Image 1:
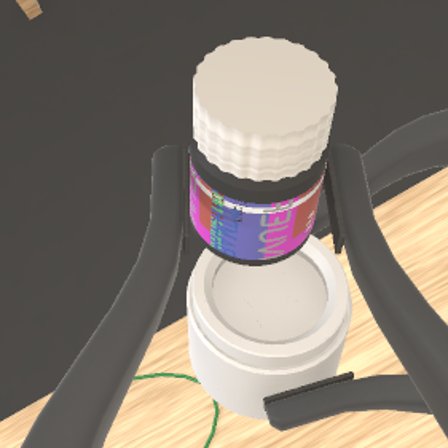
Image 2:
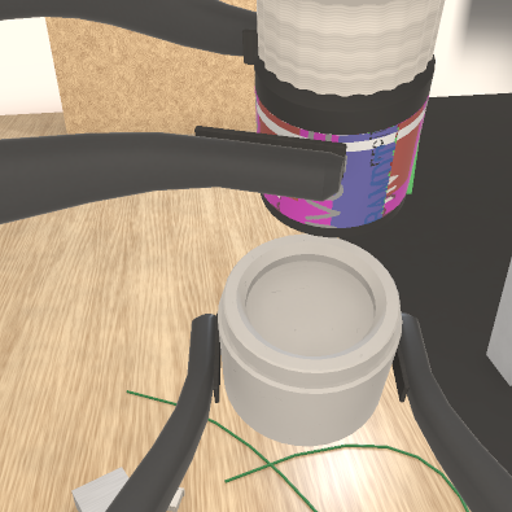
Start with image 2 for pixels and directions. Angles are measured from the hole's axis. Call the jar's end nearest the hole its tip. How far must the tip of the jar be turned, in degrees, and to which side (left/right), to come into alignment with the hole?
2 degrees, left

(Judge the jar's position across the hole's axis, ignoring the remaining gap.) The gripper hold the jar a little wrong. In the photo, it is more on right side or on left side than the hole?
Right side

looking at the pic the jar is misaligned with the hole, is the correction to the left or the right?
to the left

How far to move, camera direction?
5 mm toward the camera.

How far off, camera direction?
5 mm too far from the camera.
